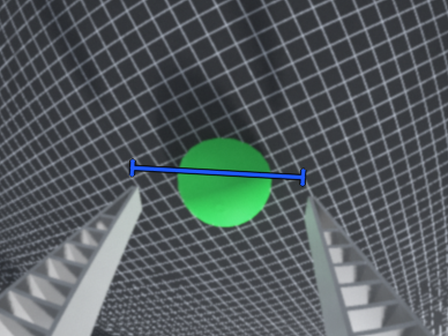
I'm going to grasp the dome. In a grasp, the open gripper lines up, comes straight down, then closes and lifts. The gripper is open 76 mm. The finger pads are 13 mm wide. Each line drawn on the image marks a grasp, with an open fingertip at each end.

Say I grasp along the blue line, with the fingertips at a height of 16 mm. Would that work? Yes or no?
No
